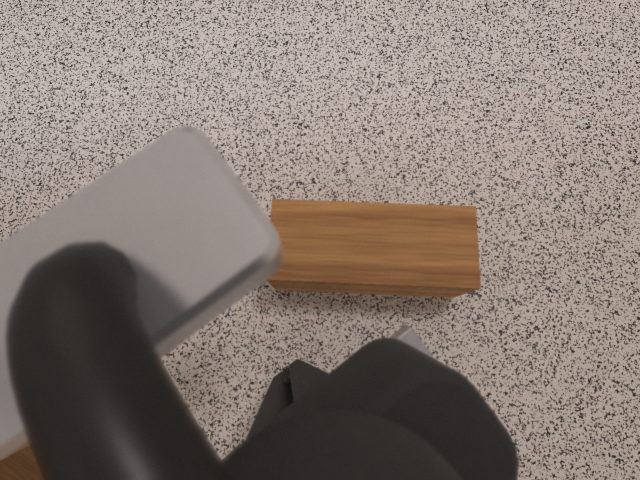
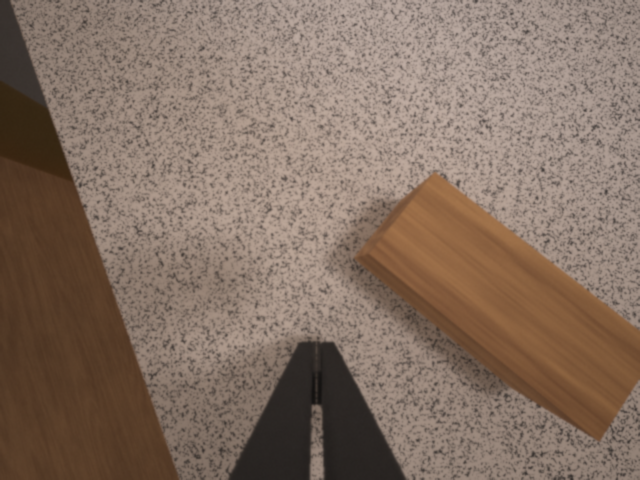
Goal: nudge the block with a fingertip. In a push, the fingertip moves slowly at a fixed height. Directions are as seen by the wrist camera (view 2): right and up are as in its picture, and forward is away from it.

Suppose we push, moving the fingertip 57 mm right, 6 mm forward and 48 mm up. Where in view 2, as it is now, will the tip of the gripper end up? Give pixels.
(443, 241)

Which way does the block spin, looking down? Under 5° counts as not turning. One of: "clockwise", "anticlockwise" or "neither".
clockwise
